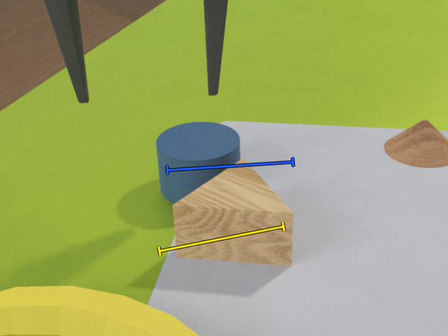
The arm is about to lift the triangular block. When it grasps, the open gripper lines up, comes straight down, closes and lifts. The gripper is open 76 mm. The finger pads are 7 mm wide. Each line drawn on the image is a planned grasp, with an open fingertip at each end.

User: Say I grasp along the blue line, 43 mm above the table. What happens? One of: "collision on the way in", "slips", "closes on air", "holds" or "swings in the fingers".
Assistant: closes on air
